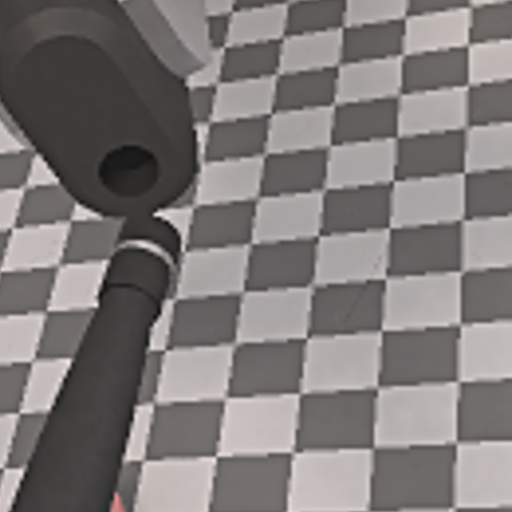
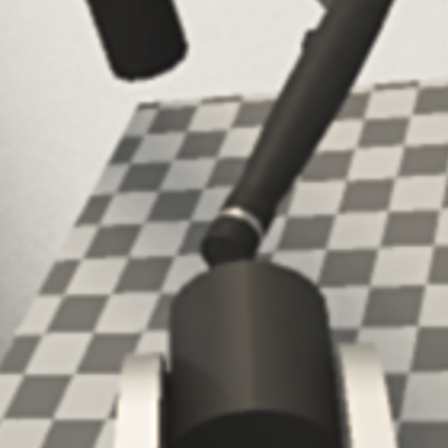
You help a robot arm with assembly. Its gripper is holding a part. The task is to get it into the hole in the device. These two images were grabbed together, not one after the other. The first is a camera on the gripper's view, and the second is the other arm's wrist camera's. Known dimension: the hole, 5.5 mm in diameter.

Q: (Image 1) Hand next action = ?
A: Swing the part's back end 18° to the right and 13° nearer to the camera, pivoting on its leading end. Move the part 0.0013 m to the left and 0.0022 m further from the camera. Then slide it straight in.
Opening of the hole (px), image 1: (129, 171)
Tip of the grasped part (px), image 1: (151, 235)
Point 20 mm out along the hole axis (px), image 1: (142, 298)
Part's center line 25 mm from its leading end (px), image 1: (71, 477)
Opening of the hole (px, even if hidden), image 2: (252, 388)
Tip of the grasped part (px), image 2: (224, 256)
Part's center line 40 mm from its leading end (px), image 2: (345, 35)
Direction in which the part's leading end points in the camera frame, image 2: [-0.35, 0.47, -0.81]
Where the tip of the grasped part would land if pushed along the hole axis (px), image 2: (227, 378)
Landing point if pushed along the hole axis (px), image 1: (141, 149)
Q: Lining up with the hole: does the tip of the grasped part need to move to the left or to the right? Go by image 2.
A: Right
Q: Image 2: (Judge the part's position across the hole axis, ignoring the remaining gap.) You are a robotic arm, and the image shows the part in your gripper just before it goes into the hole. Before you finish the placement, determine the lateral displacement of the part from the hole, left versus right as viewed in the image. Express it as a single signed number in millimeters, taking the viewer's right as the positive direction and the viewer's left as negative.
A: -2.2 mm
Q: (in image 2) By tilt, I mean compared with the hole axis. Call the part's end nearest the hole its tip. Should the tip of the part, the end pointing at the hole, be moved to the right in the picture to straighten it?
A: Yes
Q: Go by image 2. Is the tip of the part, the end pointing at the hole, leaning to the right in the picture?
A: No
